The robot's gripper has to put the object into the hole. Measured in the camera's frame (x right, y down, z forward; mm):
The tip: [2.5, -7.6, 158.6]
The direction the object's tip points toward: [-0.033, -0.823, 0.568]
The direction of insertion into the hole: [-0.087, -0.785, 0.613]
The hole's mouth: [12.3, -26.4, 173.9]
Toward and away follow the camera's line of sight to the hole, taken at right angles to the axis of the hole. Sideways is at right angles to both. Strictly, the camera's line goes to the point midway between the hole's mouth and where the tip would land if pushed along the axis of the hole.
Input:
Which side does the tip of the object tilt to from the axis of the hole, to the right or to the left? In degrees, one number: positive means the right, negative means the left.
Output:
3.5
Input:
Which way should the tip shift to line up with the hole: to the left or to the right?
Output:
right
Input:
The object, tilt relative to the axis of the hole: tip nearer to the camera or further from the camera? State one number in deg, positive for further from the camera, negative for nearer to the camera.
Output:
-2.9
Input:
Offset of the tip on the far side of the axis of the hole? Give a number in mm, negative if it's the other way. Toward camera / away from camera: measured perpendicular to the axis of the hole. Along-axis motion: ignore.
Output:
-2
